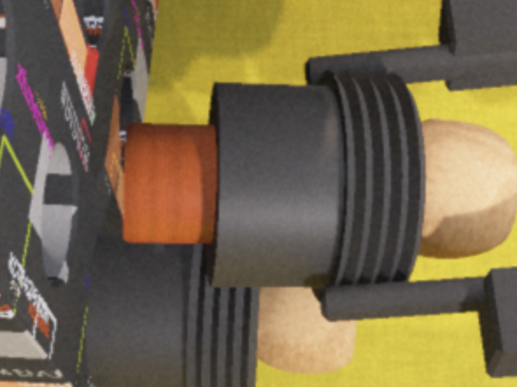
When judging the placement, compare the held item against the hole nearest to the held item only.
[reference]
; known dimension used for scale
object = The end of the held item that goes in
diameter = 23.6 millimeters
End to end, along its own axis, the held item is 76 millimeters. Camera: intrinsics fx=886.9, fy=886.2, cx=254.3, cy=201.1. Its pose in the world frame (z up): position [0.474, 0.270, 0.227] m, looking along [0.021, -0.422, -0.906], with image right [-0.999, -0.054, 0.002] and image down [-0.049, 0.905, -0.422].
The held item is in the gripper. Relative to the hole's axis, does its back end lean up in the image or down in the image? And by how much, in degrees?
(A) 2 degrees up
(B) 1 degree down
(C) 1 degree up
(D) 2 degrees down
A
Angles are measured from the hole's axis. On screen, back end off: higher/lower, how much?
Higher, 2°
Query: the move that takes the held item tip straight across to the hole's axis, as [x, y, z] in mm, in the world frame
[0.0, 10.0, 6.4]
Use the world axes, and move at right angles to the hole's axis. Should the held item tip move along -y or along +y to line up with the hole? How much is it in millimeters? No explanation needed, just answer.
+y, 10 mm
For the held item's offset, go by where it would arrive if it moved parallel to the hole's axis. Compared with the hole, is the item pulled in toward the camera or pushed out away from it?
Pushed out
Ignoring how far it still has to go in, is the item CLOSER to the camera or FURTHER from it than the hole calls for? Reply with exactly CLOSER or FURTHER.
FURTHER
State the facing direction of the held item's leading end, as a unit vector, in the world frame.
[0.99, 0.09, 0.12]
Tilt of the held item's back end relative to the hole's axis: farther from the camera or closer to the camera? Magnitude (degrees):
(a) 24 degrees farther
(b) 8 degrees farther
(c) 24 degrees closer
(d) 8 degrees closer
b
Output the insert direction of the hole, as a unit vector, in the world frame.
[1.00, 0.00, 0.00]
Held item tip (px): (125, 182)
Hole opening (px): (61, 212)
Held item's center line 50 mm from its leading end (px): (373, 188)
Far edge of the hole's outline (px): (76, 212)
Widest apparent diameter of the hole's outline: 139 px
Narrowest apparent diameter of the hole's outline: 33 px
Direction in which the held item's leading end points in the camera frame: [-0.99, -0.02, -0.12]
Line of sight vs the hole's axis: 77 degrees
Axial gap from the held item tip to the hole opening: 10 mm
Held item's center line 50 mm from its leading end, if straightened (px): (379, 194)
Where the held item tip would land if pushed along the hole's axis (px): (75, 179)
